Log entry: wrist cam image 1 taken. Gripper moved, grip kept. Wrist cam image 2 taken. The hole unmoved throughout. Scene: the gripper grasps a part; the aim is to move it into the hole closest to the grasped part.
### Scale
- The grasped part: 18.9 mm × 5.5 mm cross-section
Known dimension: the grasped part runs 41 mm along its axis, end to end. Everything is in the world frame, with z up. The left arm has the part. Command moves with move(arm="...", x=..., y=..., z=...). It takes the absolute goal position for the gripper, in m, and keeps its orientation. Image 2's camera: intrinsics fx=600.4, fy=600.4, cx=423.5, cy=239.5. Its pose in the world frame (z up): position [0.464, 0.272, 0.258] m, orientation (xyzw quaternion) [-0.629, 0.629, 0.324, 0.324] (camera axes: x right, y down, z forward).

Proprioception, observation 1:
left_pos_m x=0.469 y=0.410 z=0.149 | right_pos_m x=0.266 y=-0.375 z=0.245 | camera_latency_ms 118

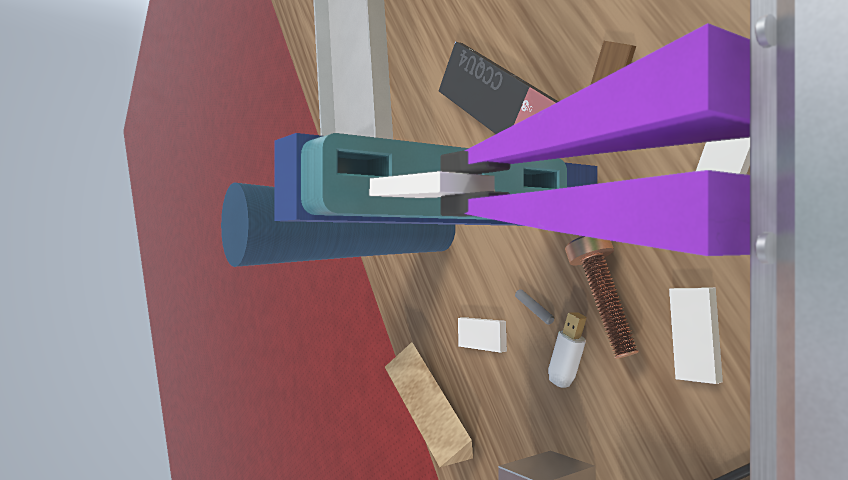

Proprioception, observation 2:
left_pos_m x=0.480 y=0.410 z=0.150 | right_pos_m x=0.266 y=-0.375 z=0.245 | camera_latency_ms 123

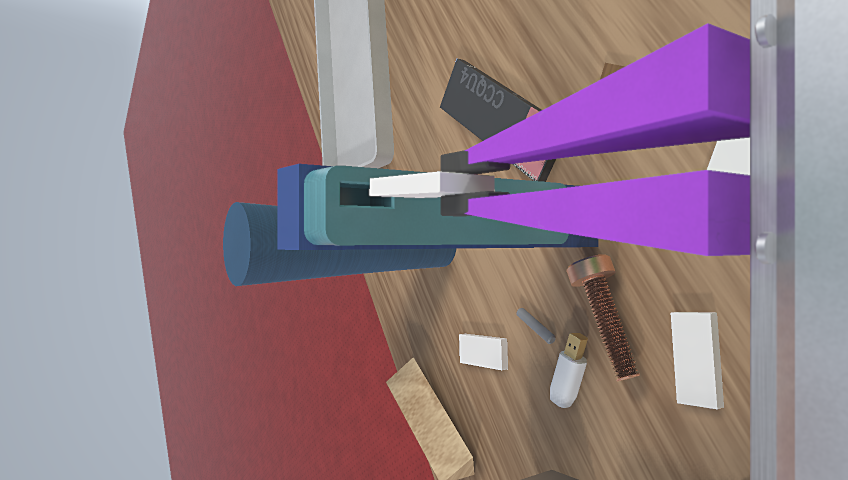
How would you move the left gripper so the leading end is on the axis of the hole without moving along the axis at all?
move(arm="left", x=0.479, y=0.410, z=0.150)

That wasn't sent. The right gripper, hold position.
move(arm="right", x=0.266, y=-0.375, z=0.245)
